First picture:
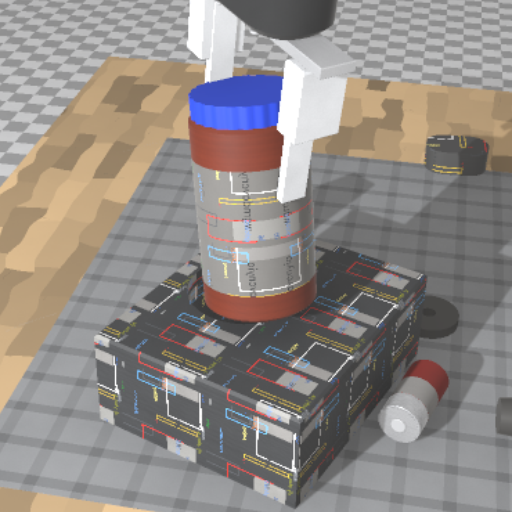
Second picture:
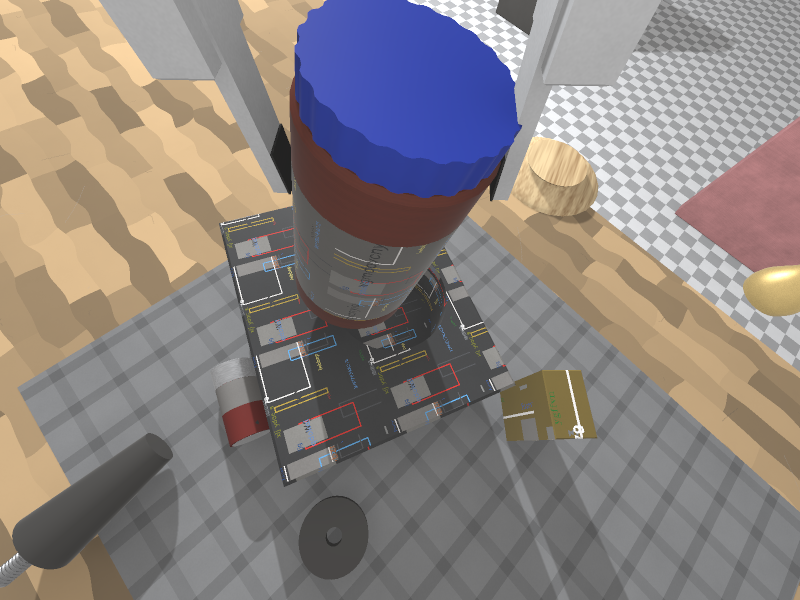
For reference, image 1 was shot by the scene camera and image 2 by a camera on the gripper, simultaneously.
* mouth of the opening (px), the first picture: (245, 289)
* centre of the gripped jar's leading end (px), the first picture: (260, 296)
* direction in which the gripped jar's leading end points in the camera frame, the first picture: [0.07, 0.91, 0.41]
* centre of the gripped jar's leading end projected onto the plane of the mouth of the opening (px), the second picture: (353, 284)
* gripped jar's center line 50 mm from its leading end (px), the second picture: (368, 229)
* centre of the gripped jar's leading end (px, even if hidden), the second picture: (353, 277)
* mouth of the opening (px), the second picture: (391, 295)
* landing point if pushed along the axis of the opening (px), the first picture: (260, 311)
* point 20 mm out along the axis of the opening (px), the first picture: (245, 262)
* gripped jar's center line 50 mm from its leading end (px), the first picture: (255, 217)
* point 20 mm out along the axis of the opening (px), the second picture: (393, 280)
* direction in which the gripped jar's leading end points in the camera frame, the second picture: [-0.26, 0.37, 0.89]
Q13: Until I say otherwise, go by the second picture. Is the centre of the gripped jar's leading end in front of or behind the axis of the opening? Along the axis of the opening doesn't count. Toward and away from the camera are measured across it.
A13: behind
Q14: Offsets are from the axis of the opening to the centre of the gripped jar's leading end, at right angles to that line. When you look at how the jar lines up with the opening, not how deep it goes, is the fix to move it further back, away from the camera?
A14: No
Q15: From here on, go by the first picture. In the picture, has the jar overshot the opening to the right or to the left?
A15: It has overshot to the right.
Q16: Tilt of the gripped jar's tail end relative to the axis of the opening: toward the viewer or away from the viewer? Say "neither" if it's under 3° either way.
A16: away
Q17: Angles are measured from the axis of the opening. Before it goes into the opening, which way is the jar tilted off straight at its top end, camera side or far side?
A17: Far side
